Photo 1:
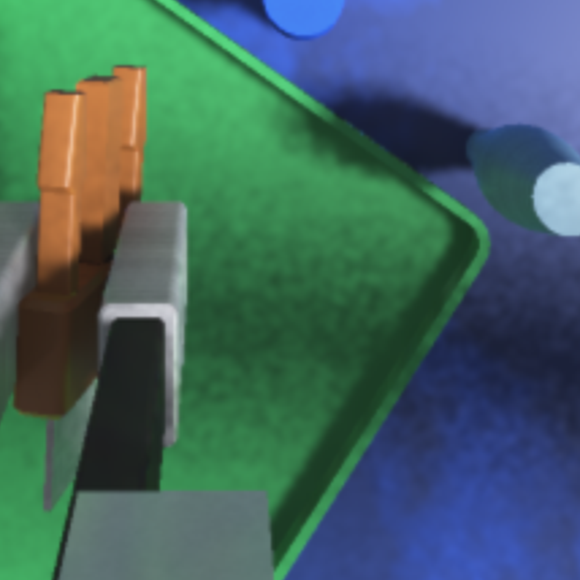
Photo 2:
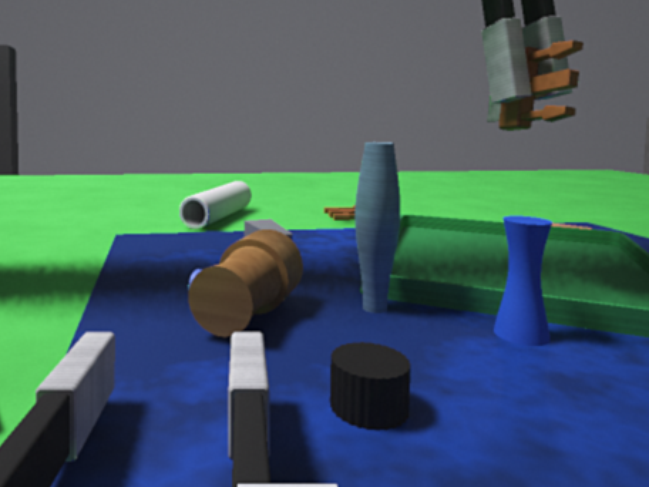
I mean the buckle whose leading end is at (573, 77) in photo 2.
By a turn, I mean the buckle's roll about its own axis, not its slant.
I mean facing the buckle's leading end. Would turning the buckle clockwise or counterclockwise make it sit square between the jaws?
counterclockwise
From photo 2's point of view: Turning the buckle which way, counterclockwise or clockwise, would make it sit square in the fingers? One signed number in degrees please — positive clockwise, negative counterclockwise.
-13
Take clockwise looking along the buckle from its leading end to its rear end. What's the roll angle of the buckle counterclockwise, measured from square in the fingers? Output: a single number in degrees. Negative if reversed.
-13
